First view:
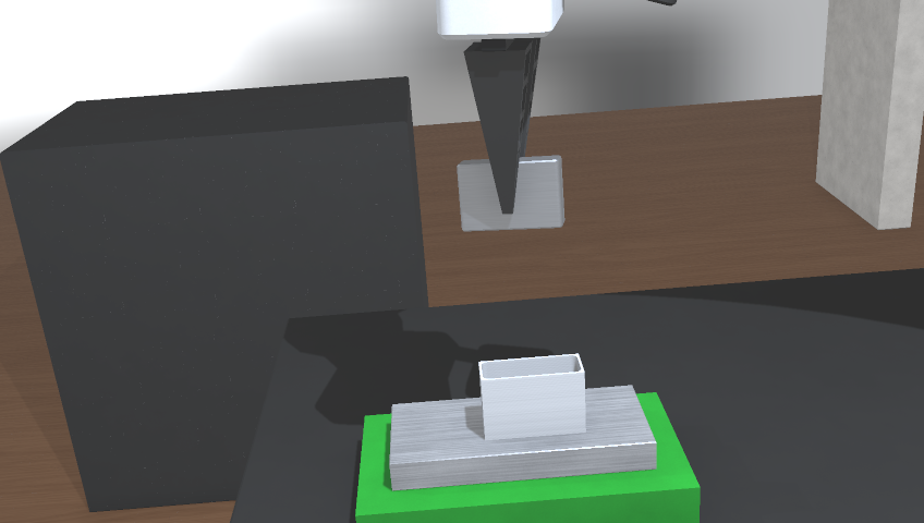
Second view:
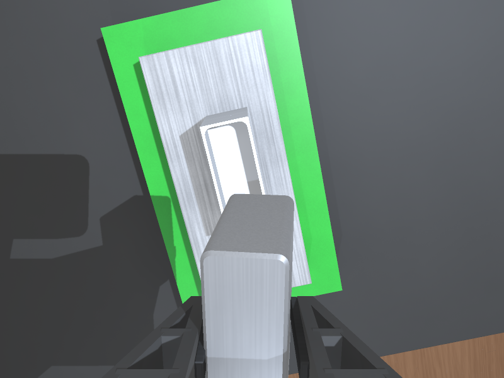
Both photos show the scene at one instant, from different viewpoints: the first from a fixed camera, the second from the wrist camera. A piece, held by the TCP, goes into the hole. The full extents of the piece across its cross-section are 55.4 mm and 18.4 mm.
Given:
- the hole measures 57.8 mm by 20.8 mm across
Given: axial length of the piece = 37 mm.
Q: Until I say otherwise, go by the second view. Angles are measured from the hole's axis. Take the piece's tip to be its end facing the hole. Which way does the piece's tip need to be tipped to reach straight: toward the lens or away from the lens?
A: Away from the lens, by 1.9°.

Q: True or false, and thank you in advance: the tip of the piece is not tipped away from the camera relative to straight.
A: True

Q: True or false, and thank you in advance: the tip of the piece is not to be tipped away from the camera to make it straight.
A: False

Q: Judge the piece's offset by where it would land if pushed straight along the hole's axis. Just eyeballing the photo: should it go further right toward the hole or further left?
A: It should go further left.

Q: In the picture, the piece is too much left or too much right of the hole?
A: Too much right

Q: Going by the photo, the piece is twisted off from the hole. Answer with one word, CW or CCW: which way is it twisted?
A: CW

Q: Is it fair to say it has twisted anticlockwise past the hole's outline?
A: No

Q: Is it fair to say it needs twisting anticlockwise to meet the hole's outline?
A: Yes

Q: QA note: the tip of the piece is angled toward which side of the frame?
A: Right

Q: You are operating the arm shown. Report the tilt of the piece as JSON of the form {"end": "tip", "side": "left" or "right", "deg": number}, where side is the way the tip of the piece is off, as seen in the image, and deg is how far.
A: {"end": "tip", "side": "right", "deg": 8.1}

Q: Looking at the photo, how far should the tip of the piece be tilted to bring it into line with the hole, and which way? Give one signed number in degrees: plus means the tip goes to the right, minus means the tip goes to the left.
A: -8.1°

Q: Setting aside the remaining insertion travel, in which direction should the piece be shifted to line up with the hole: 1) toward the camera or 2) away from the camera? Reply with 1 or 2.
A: 1

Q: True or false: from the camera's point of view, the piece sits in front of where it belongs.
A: False

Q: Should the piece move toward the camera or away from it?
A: toward
